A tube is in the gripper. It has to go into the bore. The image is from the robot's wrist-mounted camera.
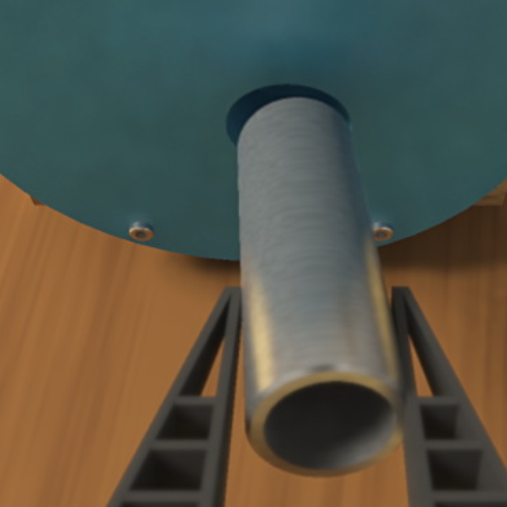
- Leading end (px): (295, 149)
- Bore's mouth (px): (288, 127)
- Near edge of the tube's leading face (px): (295, 97)
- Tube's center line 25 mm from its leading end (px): (304, 223)
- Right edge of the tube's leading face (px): (353, 149)
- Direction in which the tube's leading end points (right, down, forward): [-0.08, -0.64, 0.77]
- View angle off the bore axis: 50.4 degrees
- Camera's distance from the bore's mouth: 19.4 cm
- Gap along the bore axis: 0.012 m
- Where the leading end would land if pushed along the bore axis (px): (296, 103)
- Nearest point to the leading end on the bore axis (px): (287, 172)
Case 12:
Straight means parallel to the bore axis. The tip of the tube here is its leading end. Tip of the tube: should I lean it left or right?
Right.
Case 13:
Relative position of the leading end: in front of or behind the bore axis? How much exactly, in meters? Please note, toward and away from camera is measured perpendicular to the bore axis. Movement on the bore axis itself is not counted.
0.008 m in front
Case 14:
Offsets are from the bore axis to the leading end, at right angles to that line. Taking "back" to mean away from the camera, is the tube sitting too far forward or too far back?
too far forward
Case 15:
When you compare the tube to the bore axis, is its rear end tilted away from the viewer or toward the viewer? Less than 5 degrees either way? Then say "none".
Toward
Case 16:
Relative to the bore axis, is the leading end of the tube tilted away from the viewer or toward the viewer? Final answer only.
Away
